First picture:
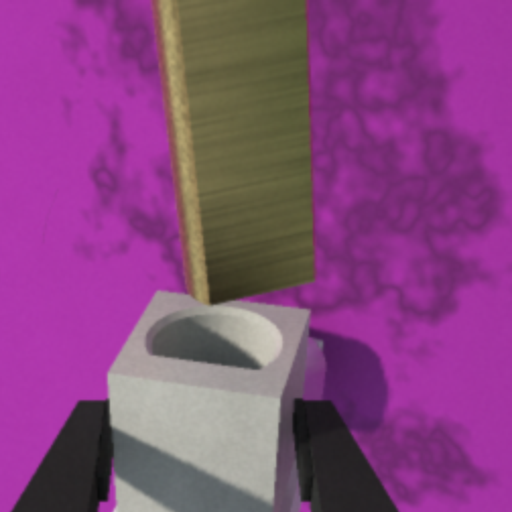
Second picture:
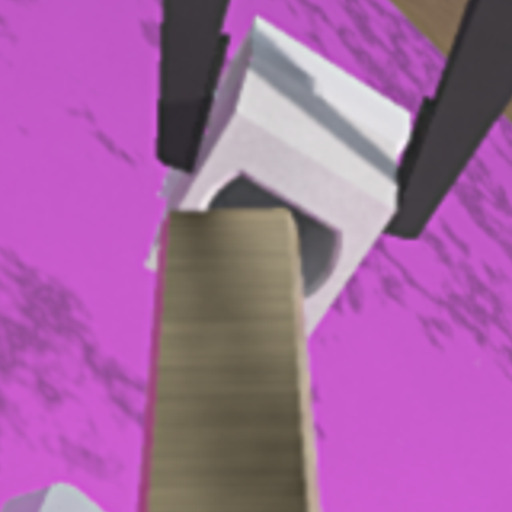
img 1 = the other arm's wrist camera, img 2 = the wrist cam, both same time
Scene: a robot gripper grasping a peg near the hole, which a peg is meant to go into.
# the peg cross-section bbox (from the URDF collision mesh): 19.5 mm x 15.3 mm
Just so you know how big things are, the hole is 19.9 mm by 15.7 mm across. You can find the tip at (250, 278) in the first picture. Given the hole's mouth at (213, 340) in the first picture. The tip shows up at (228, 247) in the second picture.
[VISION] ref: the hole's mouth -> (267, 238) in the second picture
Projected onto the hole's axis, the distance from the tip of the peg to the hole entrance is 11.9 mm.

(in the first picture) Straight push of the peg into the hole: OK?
Not yet. Tilt the peg's tail end 6° right, pivoting on its tip. Turn it 31° clockwise, as seen from its tail end. Shift the peg 5.4 mm left and 1.6 mm away from the camera. Then guide it straight in.
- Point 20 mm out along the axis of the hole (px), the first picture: (215, 221)
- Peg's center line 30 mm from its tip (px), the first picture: (234, 68)
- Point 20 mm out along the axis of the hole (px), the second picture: (256, 294)
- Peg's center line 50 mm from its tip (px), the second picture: (228, 440)
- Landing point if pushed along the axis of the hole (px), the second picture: (235, 216)
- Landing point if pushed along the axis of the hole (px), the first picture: (247, 346)
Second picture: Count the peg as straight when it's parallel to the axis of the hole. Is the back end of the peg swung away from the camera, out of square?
Yes
